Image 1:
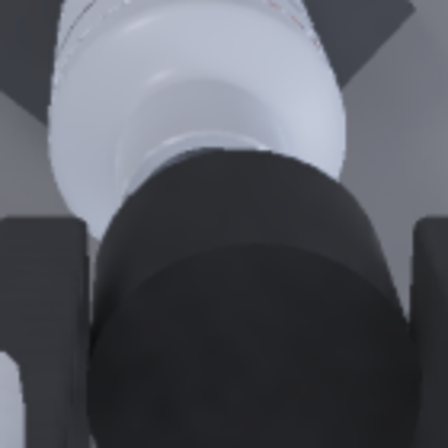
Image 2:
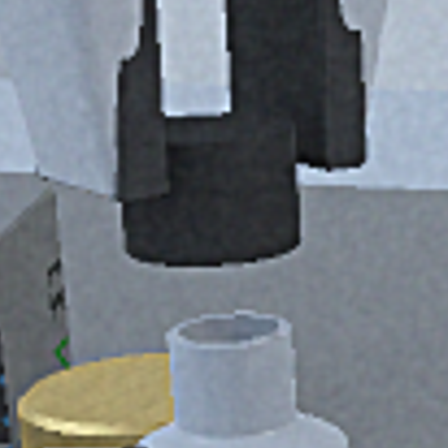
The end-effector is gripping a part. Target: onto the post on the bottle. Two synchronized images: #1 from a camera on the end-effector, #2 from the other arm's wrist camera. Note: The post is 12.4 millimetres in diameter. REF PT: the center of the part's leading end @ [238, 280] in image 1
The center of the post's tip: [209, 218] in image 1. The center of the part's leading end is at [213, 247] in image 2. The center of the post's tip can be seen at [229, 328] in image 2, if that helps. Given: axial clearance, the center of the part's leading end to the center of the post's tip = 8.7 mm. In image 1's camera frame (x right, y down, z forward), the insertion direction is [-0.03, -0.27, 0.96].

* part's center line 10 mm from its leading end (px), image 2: [207, 148]
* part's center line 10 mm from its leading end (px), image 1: [250, 373]
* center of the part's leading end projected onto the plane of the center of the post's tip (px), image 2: [219, 331]
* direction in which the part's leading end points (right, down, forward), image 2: [0.04, 0.97, 0.25]
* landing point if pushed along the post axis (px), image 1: [227, 216]
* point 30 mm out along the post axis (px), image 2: [205, 32]
